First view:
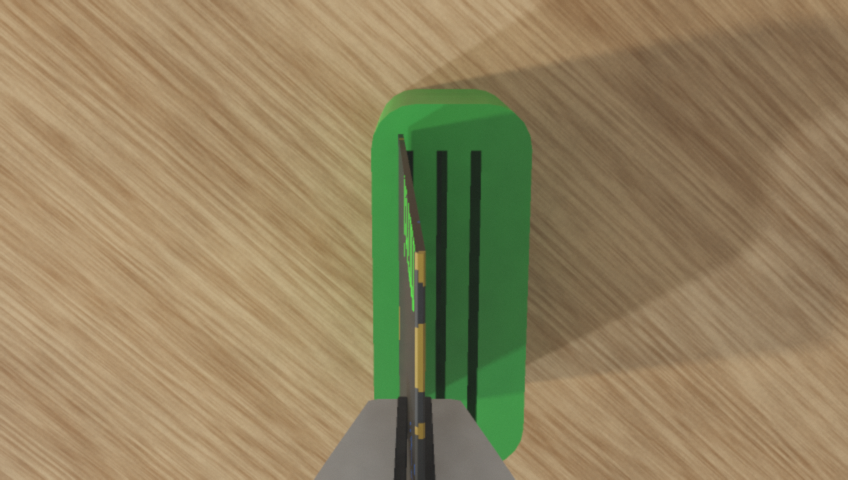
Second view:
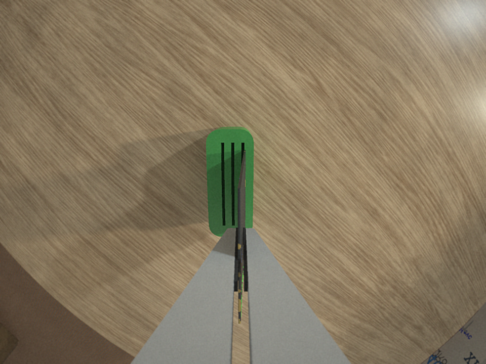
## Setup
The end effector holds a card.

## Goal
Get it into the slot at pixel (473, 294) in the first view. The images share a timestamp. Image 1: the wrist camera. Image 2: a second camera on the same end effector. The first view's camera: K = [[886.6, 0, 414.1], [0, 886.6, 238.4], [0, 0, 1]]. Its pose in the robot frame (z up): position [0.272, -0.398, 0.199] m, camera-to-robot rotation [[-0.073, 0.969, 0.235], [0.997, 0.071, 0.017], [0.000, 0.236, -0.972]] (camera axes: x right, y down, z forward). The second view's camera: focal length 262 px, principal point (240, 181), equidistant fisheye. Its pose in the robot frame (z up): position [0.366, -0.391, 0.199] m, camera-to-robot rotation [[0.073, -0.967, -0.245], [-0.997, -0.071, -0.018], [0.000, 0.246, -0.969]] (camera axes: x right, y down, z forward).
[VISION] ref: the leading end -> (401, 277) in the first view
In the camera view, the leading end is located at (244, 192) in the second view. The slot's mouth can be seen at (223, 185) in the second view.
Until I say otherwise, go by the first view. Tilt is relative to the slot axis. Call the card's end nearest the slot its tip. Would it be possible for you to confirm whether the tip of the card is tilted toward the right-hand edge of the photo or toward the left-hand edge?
It is tilted toward the left-hand edge.

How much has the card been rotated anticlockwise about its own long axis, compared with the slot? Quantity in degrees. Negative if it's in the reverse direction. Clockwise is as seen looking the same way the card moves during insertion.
0

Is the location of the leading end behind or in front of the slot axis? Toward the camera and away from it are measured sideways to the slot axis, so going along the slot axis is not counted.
In front

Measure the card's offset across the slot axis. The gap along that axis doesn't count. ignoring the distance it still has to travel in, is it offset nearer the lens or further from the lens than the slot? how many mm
nearer the lens, 5.0 mm

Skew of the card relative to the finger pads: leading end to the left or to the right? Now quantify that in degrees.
Left, 2°

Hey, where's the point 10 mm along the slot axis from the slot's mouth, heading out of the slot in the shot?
(477, 311)

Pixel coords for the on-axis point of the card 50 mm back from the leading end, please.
(408, 381)

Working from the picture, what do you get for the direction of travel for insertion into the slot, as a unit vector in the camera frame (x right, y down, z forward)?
[0.00, -0.24, 0.97]

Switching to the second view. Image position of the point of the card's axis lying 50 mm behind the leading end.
(242, 223)

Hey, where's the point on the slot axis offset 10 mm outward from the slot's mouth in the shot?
(222, 190)

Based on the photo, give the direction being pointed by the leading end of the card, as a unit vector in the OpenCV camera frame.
[0.04, -0.25, 0.97]

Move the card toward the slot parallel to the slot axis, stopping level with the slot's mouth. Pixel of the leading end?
(244, 191)

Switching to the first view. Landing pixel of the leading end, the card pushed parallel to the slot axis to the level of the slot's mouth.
(401, 275)
